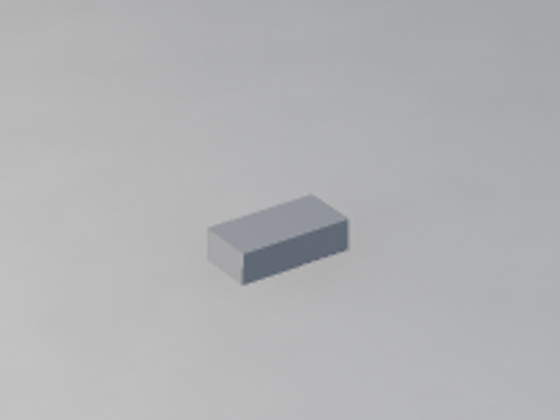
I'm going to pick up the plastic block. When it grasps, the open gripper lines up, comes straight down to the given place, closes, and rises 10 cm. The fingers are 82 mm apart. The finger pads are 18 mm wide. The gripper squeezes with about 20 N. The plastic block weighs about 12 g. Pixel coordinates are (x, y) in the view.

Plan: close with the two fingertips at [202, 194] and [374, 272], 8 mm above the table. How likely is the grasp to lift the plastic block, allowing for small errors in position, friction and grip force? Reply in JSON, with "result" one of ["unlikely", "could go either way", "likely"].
{"result": "likely"}
